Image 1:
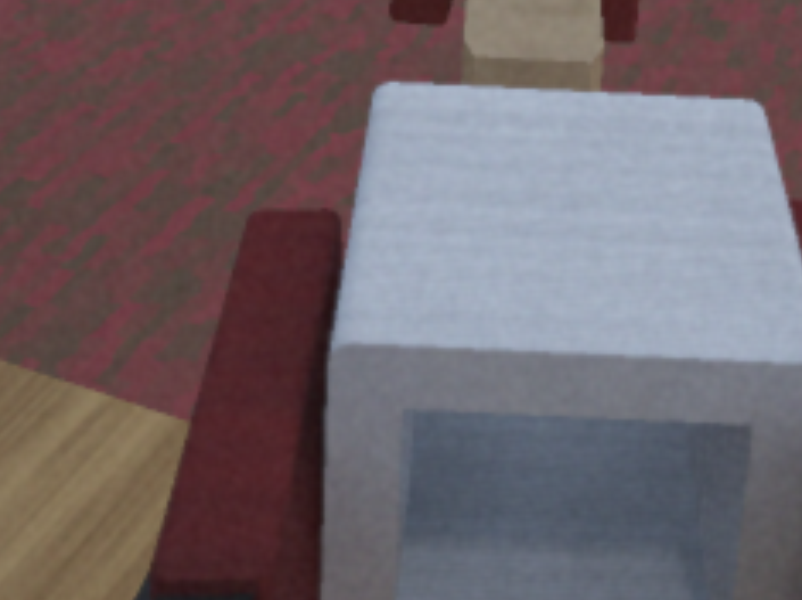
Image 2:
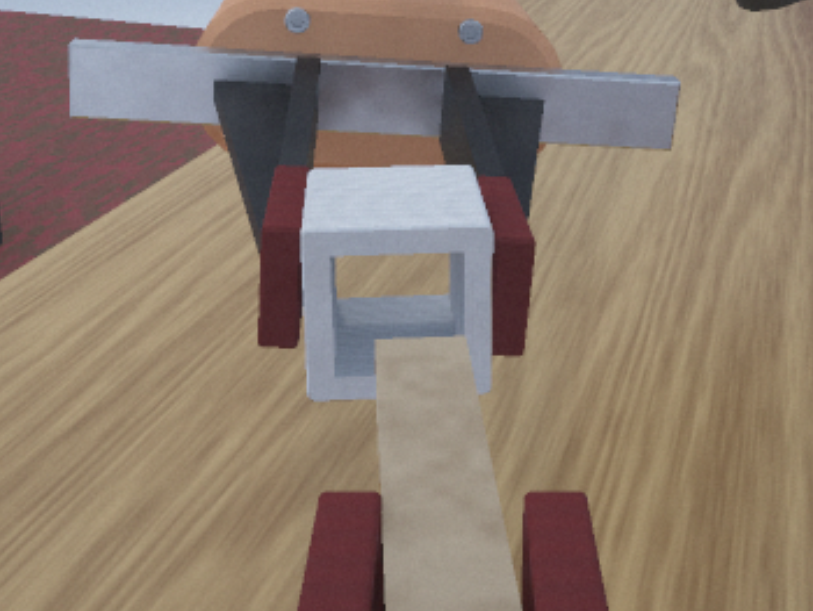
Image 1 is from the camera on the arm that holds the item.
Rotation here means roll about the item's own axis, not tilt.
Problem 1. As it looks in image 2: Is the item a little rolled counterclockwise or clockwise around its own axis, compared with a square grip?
Counterclockwise
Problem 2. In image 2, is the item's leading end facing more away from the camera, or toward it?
Toward
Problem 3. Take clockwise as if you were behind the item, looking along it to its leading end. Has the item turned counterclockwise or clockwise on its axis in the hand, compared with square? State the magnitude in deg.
4.7 degrees clockwise
